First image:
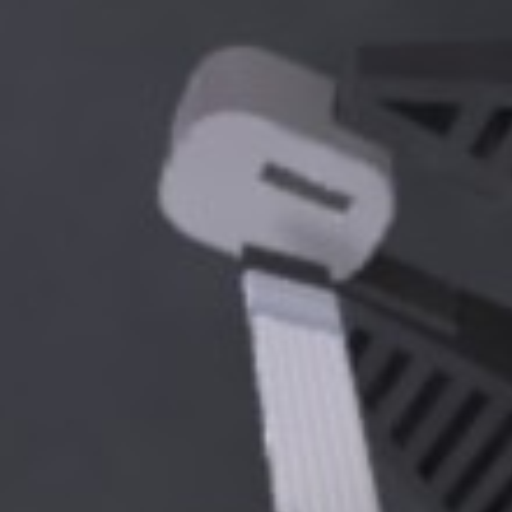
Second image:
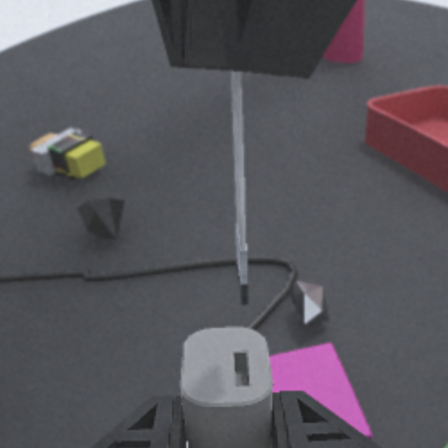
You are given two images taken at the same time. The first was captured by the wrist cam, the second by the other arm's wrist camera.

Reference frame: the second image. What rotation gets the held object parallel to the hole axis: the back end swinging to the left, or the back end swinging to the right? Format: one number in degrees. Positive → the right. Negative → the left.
0
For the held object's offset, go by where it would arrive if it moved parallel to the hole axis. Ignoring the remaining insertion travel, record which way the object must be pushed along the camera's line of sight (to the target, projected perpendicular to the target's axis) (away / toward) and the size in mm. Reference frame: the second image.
Toward, 2 mm
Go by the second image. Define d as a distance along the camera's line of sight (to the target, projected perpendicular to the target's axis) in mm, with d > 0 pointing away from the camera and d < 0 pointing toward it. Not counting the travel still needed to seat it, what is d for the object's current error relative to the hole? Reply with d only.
2
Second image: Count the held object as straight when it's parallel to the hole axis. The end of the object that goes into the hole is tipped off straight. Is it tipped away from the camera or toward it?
away
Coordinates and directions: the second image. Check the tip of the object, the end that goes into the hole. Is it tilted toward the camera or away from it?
Away from it
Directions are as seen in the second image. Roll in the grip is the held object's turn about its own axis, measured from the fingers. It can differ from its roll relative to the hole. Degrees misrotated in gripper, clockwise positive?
+26°
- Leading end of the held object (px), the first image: (285, 258)
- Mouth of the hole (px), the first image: (307, 190)
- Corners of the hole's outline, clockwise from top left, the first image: (268, 163), (354, 199), (344, 217), (258, 180)
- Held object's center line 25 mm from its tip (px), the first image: (319, 460)
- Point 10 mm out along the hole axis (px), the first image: (305, 244)
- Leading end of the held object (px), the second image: (242, 289)
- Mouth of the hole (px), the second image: (241, 367)
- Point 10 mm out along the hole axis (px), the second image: (240, 318)
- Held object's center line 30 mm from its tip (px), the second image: (236, 105)
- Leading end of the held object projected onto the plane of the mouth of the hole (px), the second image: (243, 360)
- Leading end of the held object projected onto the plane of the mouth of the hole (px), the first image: (289, 178)
